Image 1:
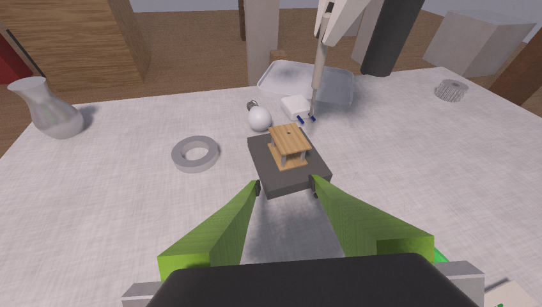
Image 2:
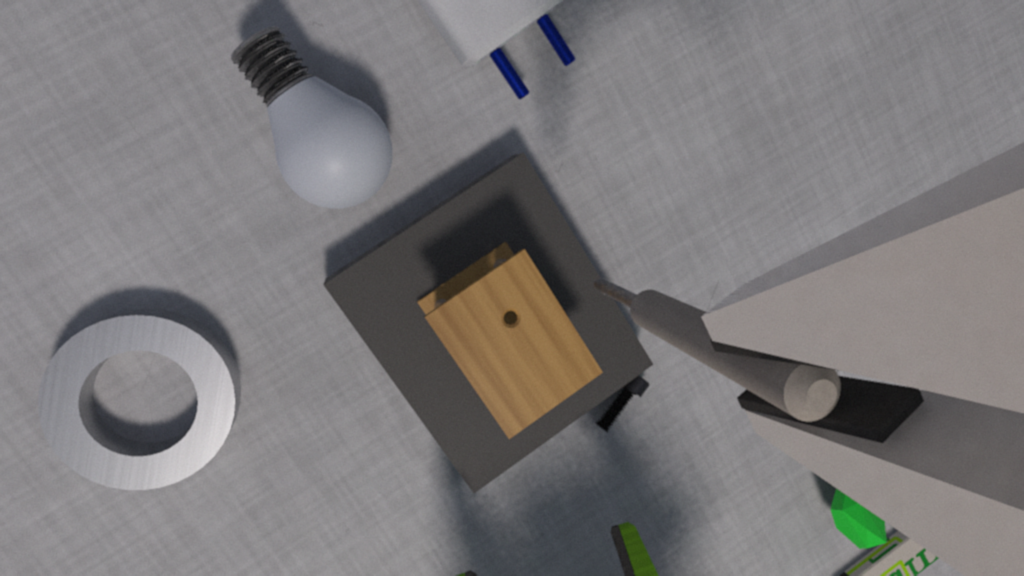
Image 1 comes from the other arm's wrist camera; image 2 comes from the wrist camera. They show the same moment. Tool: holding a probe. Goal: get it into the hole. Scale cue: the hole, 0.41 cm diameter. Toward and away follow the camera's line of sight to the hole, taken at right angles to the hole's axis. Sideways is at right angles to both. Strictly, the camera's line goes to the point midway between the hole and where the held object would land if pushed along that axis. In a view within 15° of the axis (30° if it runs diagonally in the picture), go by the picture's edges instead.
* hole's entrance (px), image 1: (288, 132)
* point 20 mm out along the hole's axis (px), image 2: (527, 332)
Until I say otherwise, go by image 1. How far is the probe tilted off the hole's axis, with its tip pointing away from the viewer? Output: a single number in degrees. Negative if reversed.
1
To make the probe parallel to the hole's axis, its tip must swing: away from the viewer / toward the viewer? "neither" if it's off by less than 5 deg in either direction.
neither
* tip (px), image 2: (594, 281)
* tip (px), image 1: (309, 118)
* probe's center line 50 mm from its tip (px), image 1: (317, 74)
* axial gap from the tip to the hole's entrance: 14.1 mm
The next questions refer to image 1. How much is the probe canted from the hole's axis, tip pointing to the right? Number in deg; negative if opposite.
1
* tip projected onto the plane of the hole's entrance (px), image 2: (578, 275)
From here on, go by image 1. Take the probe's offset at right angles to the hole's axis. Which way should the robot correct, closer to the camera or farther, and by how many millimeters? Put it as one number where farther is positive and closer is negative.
-10.8 mm
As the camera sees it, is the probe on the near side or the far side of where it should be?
the far side
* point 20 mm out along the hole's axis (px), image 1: (290, 117)
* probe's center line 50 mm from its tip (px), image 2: (672, 320)
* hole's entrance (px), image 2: (511, 318)
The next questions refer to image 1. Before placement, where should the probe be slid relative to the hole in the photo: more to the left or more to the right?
It should be slid more to the left.
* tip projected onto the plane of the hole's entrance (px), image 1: (307, 128)
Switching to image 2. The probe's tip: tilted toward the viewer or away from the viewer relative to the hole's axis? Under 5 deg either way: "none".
none
